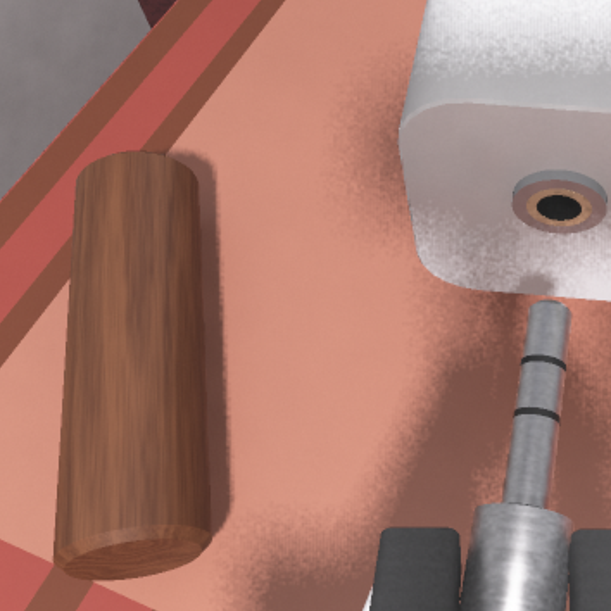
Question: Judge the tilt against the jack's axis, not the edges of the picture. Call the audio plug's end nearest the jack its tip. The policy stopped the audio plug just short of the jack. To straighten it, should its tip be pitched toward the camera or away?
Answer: Its tip should be pitched away from the camera.
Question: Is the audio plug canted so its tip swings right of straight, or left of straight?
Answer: Right
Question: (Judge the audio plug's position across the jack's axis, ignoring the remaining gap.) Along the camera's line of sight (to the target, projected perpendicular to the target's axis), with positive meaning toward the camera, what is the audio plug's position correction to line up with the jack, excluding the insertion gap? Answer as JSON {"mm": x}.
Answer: {"mm": 1.0}
